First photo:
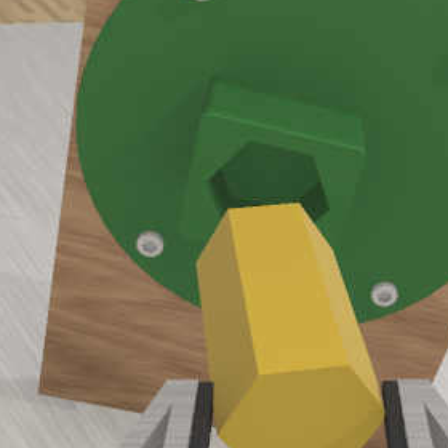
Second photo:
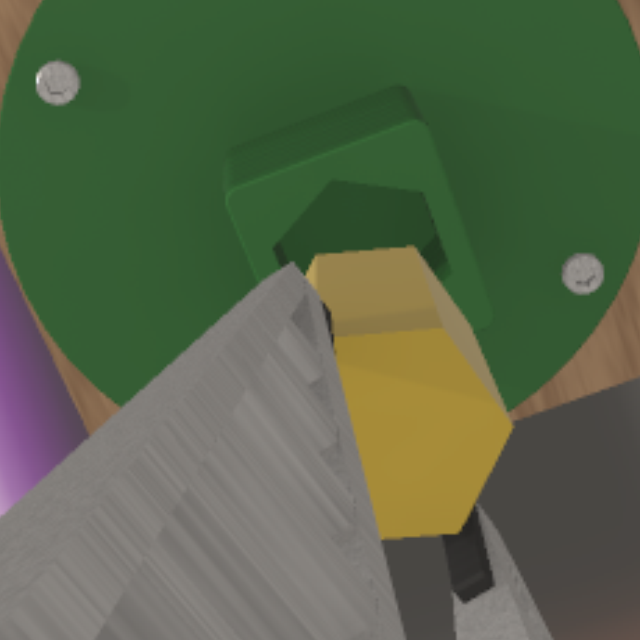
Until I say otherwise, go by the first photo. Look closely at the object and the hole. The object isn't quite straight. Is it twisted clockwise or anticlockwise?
anticlockwise
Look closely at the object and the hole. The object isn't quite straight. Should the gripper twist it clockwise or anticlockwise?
clockwise
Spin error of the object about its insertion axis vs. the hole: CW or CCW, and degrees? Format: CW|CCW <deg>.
CCW 14
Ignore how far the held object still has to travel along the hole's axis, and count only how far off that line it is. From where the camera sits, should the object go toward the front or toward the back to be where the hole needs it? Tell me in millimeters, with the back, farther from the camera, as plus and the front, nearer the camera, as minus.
+1.5 mm
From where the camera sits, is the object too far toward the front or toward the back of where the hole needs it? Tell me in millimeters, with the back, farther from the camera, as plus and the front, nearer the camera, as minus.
-1.5 mm
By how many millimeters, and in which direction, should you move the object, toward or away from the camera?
1.5 mm away from the camera
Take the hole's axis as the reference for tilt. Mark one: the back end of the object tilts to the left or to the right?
right
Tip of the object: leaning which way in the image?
Left
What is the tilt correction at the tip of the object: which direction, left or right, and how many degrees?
Right, 10°
